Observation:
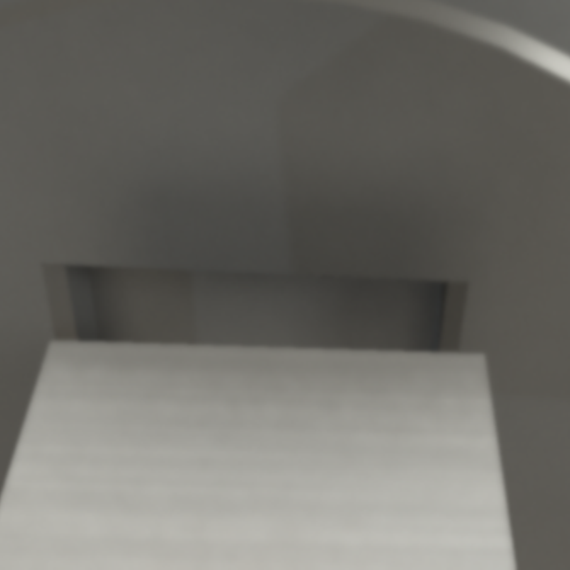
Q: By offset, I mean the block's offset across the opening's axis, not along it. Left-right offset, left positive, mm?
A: -2 mm
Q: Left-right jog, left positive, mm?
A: 2 mm
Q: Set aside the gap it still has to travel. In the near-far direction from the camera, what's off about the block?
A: It's too near the camera.
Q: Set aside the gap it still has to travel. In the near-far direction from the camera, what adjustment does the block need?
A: Move it farther from the camera.
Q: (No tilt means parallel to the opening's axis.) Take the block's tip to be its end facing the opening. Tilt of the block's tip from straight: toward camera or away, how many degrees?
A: Away, 3°
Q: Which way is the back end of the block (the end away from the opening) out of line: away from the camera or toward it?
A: Toward it
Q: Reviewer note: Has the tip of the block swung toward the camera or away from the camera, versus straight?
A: The tip has swung 3° away from the camera.
